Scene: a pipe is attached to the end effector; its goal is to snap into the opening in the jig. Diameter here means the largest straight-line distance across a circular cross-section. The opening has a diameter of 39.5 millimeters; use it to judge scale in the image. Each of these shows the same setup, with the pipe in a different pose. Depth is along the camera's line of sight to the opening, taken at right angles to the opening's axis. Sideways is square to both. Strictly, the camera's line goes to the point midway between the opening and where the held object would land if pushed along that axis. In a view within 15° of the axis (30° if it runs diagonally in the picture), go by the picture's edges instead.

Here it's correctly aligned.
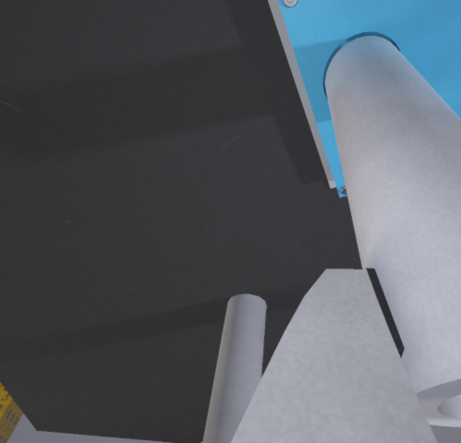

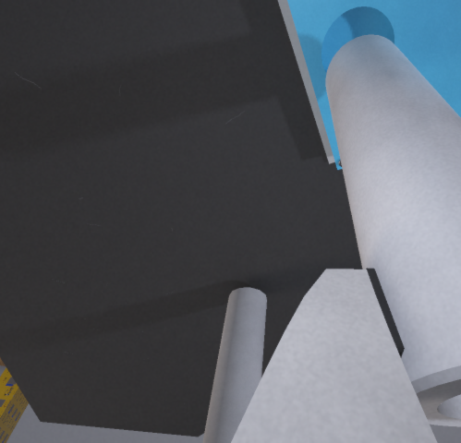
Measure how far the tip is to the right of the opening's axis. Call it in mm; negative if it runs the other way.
-3.4
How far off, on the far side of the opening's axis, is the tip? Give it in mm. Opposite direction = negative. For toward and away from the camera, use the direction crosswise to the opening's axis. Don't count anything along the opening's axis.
4.1
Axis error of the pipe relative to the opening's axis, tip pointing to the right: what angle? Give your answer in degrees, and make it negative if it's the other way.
0
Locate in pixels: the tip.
(363, 78)
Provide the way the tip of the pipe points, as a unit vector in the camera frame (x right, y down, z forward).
[0.02, -0.71, 0.70]

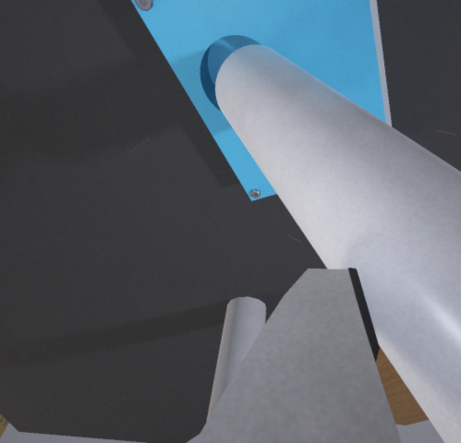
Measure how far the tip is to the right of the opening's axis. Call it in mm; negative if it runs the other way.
7.8
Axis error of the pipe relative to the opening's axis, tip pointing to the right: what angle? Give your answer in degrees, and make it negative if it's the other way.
-23
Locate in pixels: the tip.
(255, 90)
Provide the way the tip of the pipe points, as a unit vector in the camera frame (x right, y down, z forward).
[-0.41, -0.64, 0.65]

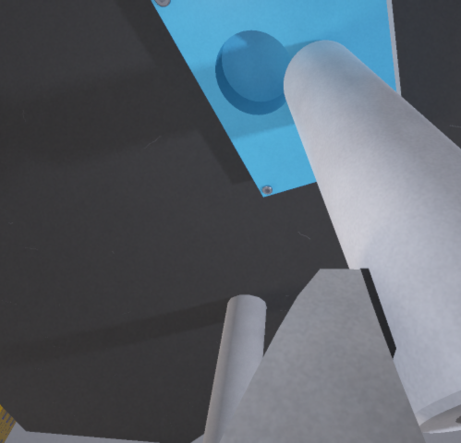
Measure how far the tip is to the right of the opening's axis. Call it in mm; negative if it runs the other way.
32.9
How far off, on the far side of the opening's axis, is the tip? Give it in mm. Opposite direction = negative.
0.6
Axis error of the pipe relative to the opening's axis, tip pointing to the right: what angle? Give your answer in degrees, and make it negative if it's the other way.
-9
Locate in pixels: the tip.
(320, 83)
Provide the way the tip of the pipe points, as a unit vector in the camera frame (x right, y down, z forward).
[-0.15, -0.69, 0.71]

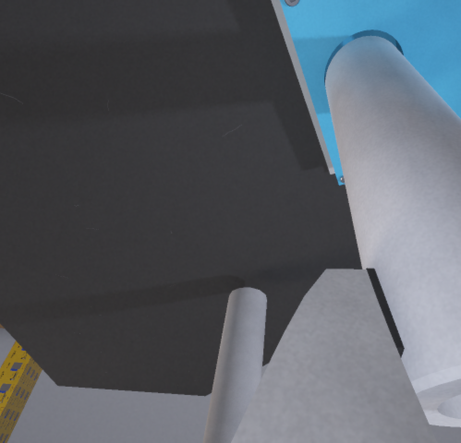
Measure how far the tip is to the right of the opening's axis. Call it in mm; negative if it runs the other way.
-0.8
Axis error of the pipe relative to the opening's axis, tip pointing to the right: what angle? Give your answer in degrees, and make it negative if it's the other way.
-3
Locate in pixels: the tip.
(363, 79)
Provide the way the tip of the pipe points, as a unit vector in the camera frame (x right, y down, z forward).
[0.02, -0.71, 0.71]

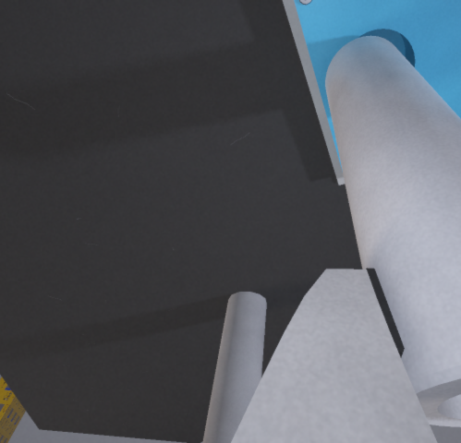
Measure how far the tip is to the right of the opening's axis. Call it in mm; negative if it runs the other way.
-5.6
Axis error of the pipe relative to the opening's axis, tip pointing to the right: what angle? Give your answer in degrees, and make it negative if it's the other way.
0
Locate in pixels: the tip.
(363, 79)
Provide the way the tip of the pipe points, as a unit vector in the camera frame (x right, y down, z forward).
[0.02, -0.71, 0.71]
